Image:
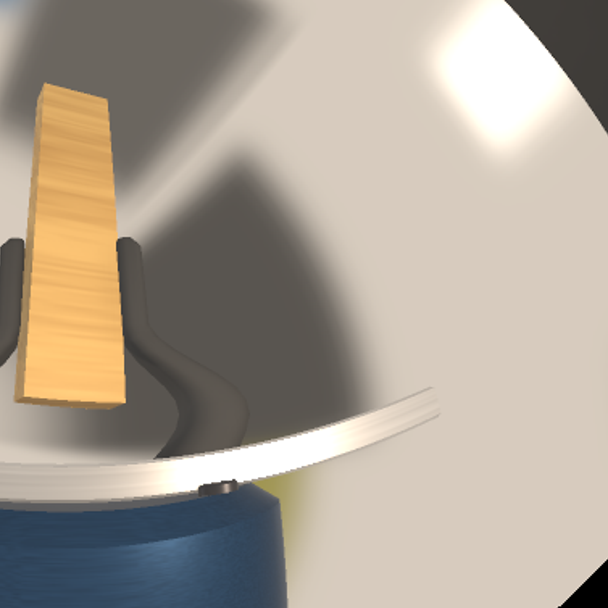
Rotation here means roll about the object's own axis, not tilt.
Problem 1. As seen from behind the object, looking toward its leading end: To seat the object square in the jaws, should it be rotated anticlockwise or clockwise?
anticlockwise
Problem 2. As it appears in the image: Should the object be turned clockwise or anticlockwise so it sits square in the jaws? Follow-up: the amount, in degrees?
18.4° anticlockwise
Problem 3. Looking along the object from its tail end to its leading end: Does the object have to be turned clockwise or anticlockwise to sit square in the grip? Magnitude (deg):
18.4° anticlockwise
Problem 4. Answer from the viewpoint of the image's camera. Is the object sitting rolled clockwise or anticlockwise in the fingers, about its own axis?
clockwise
